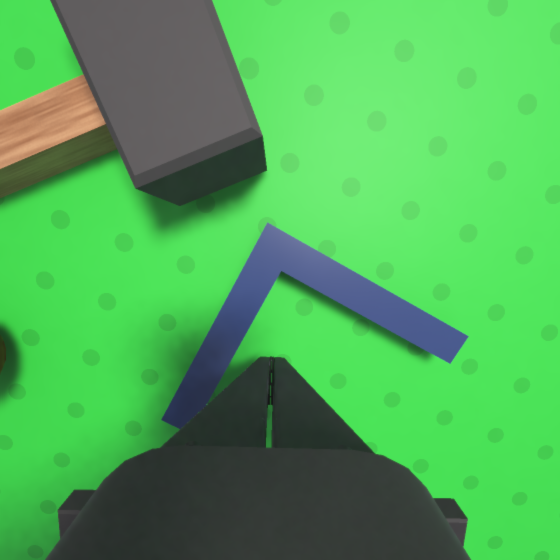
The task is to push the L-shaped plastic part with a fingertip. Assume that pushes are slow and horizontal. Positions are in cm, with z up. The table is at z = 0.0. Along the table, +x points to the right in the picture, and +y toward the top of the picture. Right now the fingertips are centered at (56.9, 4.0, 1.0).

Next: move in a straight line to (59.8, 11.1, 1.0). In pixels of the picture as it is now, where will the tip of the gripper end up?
(326, 238)

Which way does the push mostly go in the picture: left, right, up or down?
up

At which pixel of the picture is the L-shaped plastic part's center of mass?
(294, 316)

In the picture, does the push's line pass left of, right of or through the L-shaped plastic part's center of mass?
Through it

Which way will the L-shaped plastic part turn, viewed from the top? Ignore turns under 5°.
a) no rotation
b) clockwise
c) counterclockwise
a
